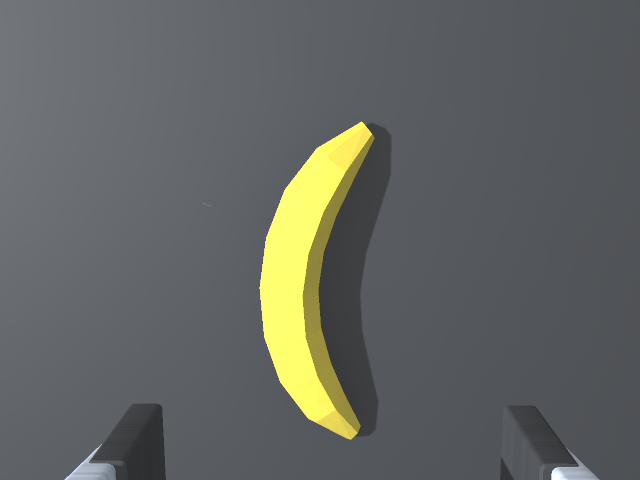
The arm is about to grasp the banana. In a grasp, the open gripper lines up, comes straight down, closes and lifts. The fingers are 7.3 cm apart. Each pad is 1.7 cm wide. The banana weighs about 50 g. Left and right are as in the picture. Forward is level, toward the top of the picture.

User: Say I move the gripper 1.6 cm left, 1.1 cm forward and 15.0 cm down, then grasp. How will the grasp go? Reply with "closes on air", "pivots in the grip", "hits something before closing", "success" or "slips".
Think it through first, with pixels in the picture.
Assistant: Open fingertips: (215, 256) and (376, 256)
Their height above the table: 0.7 cm
Way in: clear.
The fingers overlap it by 1.6 cm from their tips.
Width at the pads: 2.9 cm
Once gripped, the pads press on it head-on.
Weight: about 50 g
Center of mass: (306, 289), 1.7 cm horizontally from the middle of where it's gripped
The pads can hold that.
Answer: success

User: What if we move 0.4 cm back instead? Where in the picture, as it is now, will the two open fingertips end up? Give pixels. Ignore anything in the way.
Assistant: (165, 462) and (500, 464)

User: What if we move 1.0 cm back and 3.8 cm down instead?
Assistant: (202, 412) and (462, 413)

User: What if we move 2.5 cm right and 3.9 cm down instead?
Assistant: (291, 375) and (554, 377)
